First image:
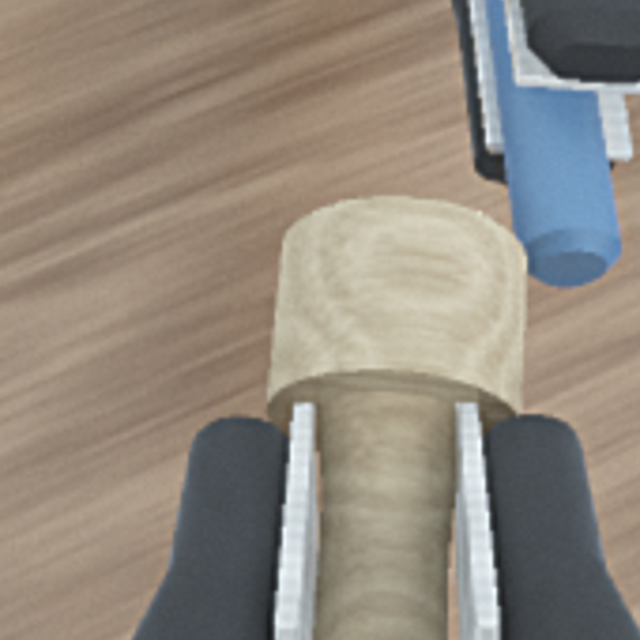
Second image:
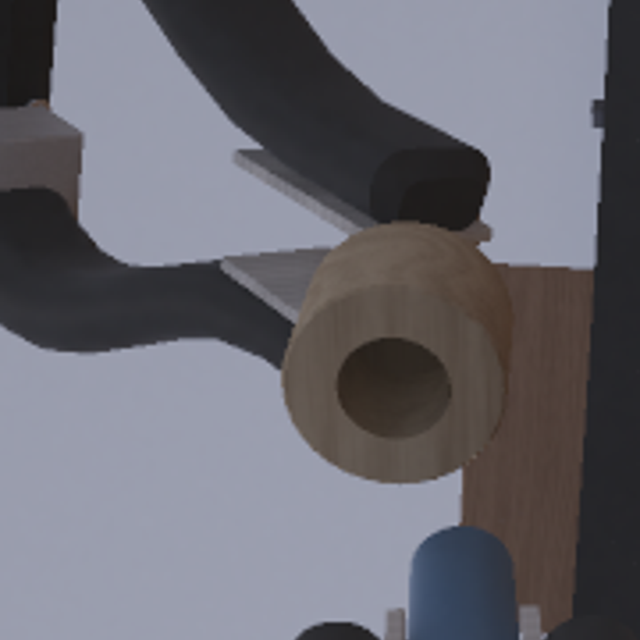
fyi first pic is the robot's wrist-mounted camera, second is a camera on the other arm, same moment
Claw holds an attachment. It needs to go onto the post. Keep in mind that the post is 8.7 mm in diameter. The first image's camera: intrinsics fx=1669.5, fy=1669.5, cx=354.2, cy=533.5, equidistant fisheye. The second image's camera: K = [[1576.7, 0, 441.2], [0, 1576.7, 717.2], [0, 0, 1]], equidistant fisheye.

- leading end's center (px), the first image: (404, 254)
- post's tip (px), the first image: (571, 269)
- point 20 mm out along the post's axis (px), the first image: (600, 496)
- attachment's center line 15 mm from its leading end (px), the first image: (392, 437)
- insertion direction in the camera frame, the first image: [-0.06, -0.93, 0.36]
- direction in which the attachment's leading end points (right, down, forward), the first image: [0.07, -0.95, 0.31]
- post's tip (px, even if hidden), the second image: (461, 565)
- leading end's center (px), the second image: (393, 389)
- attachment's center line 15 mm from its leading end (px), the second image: (410, 312)
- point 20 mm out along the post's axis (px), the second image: (459, 469)
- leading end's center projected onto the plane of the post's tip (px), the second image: (392, 399)
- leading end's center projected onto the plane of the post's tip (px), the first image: (401, 227)
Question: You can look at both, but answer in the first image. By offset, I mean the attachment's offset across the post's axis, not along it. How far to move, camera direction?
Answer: 9.3 mm away from the camera.
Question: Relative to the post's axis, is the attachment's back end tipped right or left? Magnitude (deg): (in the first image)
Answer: left, 8°
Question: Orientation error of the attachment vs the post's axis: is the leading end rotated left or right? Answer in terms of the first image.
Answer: right
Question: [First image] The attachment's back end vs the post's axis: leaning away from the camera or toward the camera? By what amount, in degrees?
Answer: away, 2°
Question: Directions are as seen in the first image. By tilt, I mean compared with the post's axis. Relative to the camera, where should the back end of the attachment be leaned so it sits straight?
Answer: Toward the camera
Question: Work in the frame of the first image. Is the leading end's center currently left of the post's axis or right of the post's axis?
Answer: left
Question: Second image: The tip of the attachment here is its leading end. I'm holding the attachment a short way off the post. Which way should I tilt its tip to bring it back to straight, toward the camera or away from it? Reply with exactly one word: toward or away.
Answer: toward
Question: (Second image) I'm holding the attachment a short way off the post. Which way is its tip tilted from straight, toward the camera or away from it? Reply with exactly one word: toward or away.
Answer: away
